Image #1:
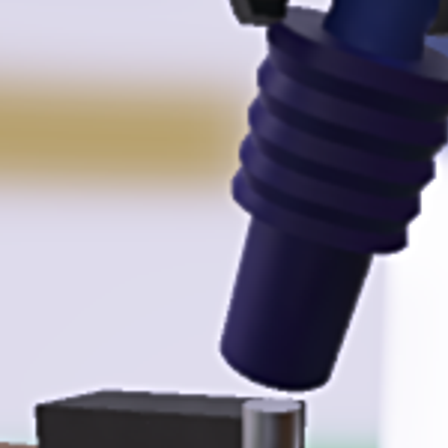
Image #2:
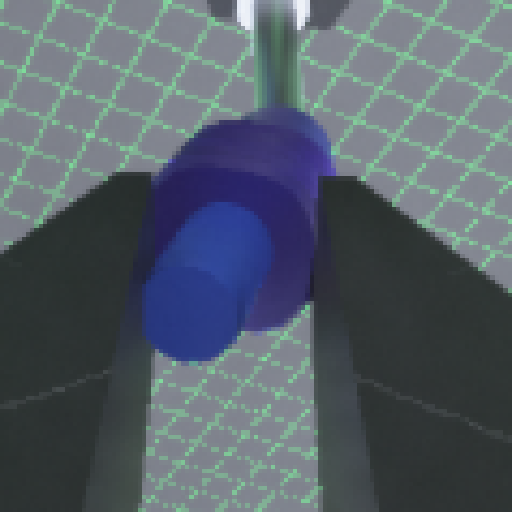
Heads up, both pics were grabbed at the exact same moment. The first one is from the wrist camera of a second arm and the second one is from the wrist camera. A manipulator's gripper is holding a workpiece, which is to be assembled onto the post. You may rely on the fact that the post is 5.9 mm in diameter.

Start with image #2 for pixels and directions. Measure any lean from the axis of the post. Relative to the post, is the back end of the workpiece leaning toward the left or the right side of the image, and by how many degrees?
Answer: Toward the left side, 10 degrees
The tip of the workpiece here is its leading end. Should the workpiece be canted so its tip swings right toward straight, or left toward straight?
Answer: Left
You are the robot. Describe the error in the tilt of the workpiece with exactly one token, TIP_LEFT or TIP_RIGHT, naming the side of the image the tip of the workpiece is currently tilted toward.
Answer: TIP_RIGHT
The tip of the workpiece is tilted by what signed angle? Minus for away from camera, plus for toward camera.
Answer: -21°
